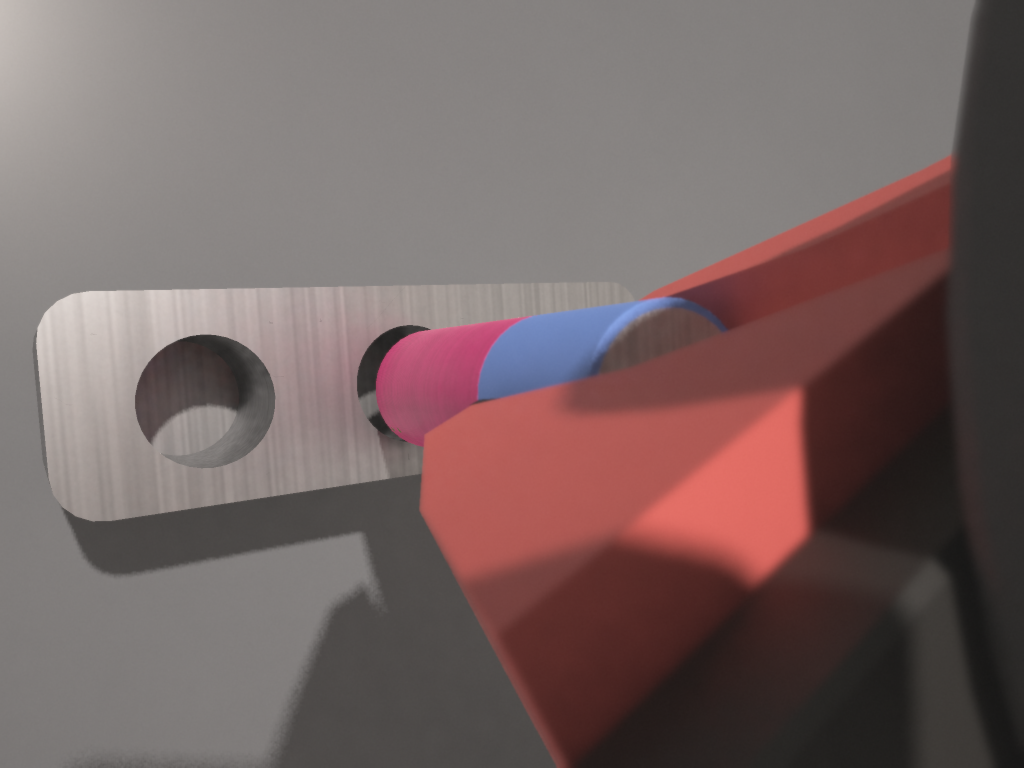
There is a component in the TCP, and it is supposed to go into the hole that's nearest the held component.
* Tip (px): (431, 388)
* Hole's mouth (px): (412, 383)
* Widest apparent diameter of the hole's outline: 117 px
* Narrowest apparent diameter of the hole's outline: 106 px
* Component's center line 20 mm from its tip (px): (476, 390)
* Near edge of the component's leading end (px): (375, 387)
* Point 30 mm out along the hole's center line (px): (494, 384)
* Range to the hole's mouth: 15.0 cm
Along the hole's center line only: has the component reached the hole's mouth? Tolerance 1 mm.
No
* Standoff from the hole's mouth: 4.9 mm
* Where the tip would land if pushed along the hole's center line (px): (420, 388)
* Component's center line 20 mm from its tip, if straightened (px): (486, 389)
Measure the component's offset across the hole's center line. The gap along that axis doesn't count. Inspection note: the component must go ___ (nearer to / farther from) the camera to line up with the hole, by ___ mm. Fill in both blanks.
Nearer to, 1.6 mm
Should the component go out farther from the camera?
No
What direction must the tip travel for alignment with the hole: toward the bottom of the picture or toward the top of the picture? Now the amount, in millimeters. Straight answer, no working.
0.9 mm up
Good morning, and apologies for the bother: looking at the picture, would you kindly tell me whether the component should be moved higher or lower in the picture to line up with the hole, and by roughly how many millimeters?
Higher, by 0.9 mm
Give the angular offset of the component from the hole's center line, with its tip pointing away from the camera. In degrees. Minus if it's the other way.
5
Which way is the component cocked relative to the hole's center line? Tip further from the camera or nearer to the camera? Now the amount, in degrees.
5° further
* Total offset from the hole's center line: 1.8 mm
